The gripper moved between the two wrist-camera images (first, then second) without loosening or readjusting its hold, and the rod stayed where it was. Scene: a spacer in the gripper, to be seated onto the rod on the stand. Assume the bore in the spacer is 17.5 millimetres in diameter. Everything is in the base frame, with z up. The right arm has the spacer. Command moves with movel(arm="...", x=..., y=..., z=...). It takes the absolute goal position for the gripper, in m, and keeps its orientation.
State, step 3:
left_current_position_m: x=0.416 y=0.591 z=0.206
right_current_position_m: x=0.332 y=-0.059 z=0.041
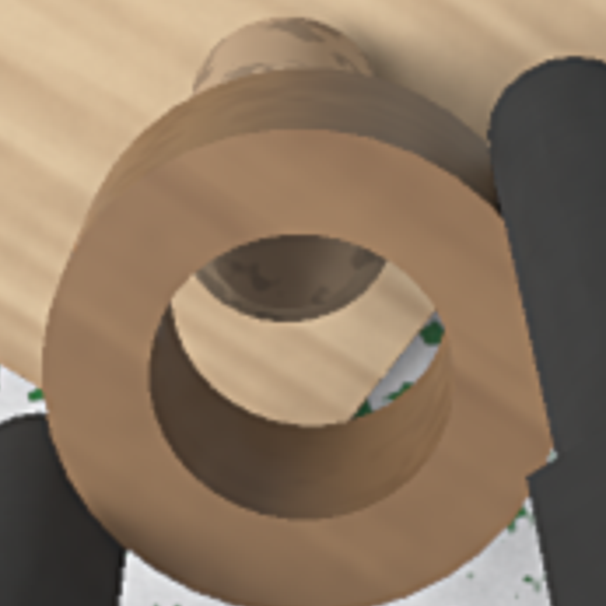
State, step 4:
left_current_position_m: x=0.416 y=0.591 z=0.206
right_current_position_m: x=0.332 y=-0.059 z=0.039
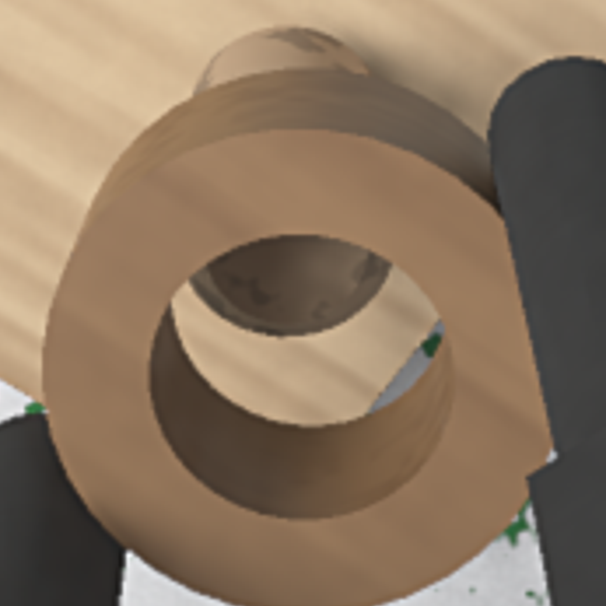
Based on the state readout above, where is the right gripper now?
x=0.332 y=-0.059 z=0.039

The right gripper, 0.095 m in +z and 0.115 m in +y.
movel(arm="right", x=0.332, y=0.056, z=0.134)
